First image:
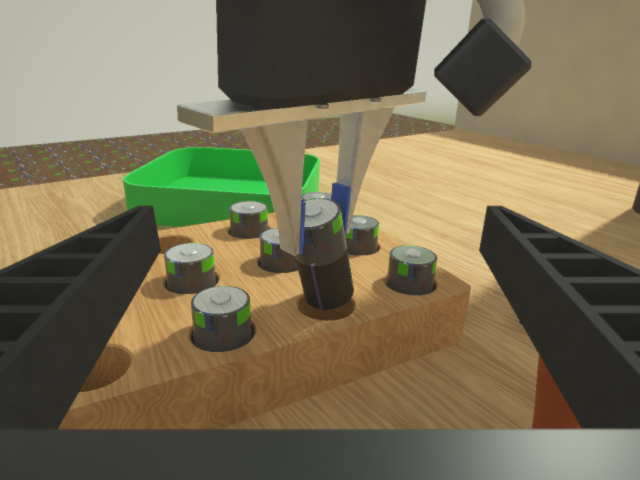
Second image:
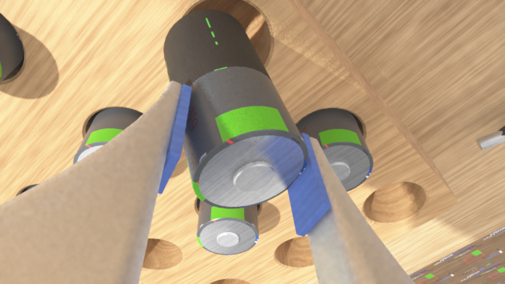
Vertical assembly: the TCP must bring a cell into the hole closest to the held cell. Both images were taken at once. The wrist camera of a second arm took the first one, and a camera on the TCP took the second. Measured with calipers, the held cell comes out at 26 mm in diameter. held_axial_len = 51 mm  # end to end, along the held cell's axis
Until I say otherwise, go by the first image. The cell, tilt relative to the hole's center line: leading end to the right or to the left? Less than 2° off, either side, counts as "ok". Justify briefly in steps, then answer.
Leading end at [329, 292]
50 mm back along its center line: [312, 212]
If it were straight, that would be at [333, 201]
The difference has a component of 19.9 px to the left
At about 2.13 px/mm, that's 19.9 / 2.13 = 9.3 mm
Its back end leans asin(9.3 / 50) = 11° that way, so its leading end points to the right
=> right
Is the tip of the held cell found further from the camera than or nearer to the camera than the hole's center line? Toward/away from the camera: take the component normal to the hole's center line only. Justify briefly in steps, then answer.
The first image: leading end at [329, 292], hole at [326, 304]
The second image: leading end at [206, 49], hole at [225, 44]
Let g be the gap along the axis, d the offset away from the first image's camera, and s the offset to the right in the first image
s ≈ 1.4 mm
In the first image it looks 5.9 mm out along the axis: 0.85 g + 0.52 d = 5.9
In the second image it looks -5.7 mm across the axis (right is positive): -0.95 d - 0.31 s = -5.7
Solving: g = 3.6 mm, d = 5.5 mm
=> further
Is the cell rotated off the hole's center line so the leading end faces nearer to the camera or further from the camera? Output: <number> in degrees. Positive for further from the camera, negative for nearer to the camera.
12
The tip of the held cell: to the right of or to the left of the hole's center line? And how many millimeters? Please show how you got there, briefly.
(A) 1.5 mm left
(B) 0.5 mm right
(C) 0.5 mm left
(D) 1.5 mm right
Leading end at [329, 292], hole at [326, 304]
Gap along the axis ≈ 3.6 mm
Pushed straight in, it lands at [329, 298]
Its miss has a component of 2.8 px to the right
Scale that way ≈ 1.93 px/mm
Offset = 2.8 / 1.93 = 1.5 mm
=> D
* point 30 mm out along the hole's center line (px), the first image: [328, 251]
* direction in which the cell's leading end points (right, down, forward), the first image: [0.17, 0.80, 0.57]
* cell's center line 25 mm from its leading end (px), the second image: [225, 100]
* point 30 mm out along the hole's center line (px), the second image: [223, 95]
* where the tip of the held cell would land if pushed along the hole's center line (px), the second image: [207, 44]
